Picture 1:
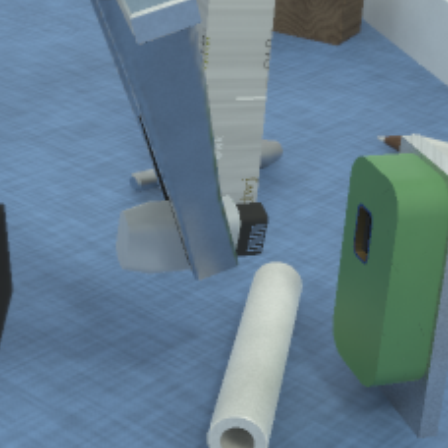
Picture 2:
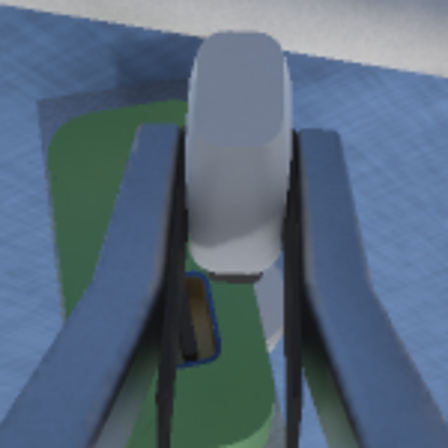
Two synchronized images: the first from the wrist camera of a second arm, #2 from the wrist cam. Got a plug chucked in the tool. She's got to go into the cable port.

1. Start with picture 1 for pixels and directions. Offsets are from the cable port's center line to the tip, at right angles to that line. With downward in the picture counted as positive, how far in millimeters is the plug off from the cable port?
-3.3 mm
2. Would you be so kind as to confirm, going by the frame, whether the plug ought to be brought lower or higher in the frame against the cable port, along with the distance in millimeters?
Lower, 3.3 mm
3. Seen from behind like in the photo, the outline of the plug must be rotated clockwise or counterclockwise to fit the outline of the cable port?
counterclockwise
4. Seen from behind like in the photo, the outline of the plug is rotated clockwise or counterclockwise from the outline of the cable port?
clockwise
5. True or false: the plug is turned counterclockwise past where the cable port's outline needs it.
False
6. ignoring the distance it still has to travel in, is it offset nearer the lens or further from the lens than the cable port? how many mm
further from the lens, 5.9 mm
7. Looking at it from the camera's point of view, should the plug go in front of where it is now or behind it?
front
